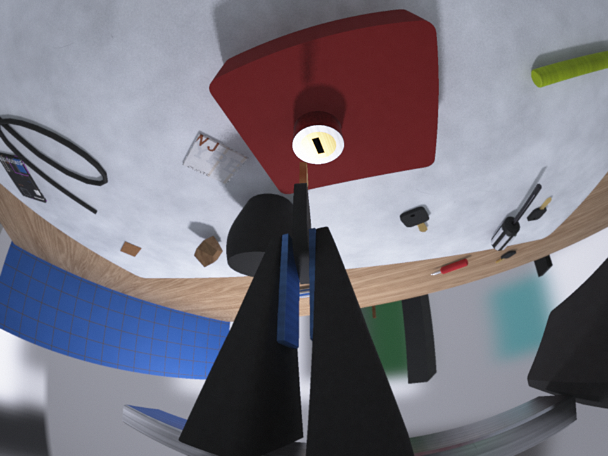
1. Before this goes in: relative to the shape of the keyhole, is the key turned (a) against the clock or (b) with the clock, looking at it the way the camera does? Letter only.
b
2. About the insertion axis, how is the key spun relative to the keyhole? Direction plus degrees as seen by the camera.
CW 15°
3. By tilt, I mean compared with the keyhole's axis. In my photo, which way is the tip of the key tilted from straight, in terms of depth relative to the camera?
Away from the camera
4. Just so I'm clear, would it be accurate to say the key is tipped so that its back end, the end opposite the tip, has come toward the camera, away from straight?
Yes
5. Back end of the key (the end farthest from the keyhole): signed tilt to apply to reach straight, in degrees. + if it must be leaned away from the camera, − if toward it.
8°
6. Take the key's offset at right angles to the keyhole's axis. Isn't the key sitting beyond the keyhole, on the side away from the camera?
Yes
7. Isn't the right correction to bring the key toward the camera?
Yes
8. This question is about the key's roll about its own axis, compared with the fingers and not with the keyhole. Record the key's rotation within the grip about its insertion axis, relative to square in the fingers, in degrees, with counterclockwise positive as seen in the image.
-15°
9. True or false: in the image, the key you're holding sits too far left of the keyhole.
True
